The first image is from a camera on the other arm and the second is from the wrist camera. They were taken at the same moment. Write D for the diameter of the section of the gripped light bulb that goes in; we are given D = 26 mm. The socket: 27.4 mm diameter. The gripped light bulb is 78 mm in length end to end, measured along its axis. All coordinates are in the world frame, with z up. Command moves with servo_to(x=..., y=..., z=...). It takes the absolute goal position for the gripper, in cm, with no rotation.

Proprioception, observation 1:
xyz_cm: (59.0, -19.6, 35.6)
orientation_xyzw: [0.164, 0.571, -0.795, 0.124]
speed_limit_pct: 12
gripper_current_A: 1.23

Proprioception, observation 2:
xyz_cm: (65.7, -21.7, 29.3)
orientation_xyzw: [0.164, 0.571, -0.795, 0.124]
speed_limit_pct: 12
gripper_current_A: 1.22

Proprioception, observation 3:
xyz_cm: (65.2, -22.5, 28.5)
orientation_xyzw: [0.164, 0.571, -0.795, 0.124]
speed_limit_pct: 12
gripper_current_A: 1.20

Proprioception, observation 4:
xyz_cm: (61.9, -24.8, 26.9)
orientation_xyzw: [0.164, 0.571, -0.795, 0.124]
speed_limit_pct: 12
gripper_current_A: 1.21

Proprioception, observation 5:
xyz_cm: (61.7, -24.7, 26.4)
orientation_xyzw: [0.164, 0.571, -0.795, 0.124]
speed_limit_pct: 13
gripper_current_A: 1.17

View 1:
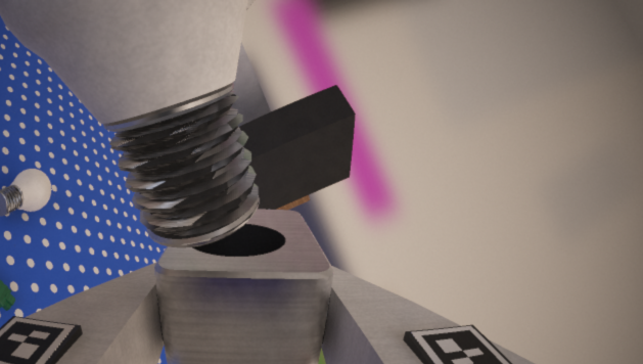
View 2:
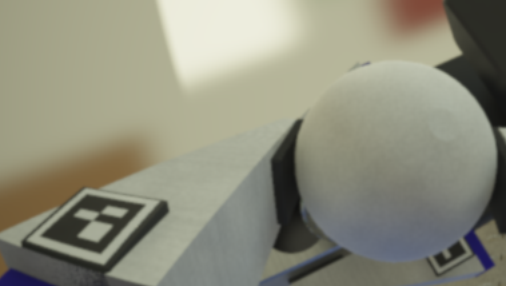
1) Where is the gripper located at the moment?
(61.7, -24.7, 26.4)

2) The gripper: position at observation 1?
(59.0, -19.6, 35.6)

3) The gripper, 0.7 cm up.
servo_to(x=61.7, y=-24.7, z=27.1)
